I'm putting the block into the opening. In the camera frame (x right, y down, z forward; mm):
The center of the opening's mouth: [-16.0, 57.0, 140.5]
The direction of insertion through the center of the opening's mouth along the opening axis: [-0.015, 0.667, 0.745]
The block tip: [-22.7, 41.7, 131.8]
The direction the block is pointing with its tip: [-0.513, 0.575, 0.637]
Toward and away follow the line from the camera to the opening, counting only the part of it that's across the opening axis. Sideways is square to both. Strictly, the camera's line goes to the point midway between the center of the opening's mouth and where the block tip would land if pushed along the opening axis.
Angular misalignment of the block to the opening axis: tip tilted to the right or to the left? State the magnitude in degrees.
Left, 28.5°
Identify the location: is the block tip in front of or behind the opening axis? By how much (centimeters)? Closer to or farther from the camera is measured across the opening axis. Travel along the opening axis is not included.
Behind, 0.74 cm
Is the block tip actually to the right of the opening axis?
No
